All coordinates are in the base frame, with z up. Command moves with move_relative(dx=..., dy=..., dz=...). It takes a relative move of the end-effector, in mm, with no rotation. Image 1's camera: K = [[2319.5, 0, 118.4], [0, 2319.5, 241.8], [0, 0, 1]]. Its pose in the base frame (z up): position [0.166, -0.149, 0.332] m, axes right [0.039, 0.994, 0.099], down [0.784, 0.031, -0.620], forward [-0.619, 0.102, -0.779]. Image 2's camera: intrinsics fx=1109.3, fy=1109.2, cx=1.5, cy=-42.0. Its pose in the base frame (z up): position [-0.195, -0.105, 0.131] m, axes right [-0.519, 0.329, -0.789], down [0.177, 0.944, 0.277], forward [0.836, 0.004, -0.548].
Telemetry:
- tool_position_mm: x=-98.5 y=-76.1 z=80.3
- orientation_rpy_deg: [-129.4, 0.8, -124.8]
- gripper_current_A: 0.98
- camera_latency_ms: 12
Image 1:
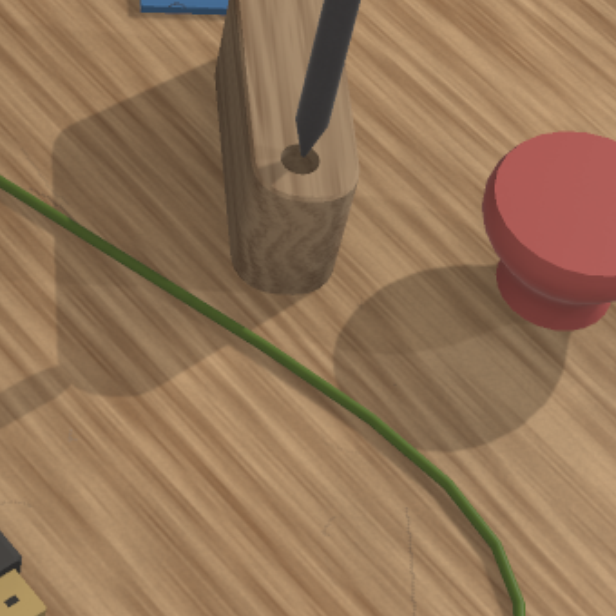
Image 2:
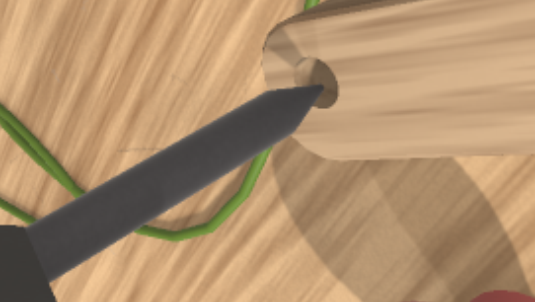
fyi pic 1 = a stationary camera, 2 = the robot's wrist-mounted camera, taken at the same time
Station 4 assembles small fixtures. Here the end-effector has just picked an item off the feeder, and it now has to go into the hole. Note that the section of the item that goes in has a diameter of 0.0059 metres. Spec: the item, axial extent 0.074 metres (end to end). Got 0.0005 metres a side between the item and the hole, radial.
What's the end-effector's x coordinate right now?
-98.5
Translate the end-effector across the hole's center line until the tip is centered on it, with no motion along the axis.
move_relative(dx=0.8, dy=-0.6, dz=0.0)
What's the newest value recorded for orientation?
[-129.4, 0.8, -124.8]
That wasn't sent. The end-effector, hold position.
move_relative(dx=0.0, dy=0.0, dz=0.0)
